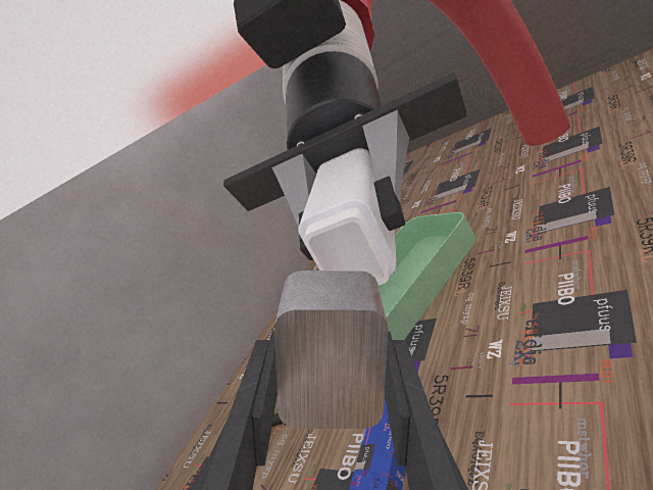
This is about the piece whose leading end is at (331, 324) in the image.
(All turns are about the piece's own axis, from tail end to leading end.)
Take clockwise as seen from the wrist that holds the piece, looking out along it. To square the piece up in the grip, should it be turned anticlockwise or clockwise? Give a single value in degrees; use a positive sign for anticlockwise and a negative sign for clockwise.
0
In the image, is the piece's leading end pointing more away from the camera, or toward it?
away
